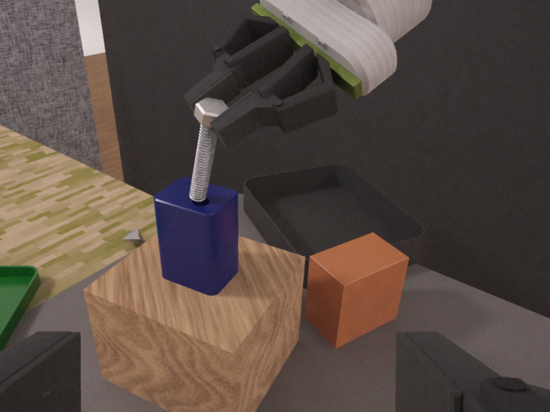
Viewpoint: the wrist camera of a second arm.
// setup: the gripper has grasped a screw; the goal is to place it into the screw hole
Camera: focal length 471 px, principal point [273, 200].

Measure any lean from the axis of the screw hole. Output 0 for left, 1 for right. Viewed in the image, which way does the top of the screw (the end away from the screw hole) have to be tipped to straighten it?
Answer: 0
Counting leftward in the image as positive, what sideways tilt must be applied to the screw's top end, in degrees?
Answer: 10°
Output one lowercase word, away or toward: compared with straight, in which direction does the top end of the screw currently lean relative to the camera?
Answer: toward
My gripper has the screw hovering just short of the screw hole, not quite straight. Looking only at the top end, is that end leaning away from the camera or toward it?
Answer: Toward the camera.
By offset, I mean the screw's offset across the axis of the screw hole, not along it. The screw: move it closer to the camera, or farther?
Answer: Closer
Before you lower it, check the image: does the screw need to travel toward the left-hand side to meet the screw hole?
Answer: No
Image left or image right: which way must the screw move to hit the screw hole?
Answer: Image right
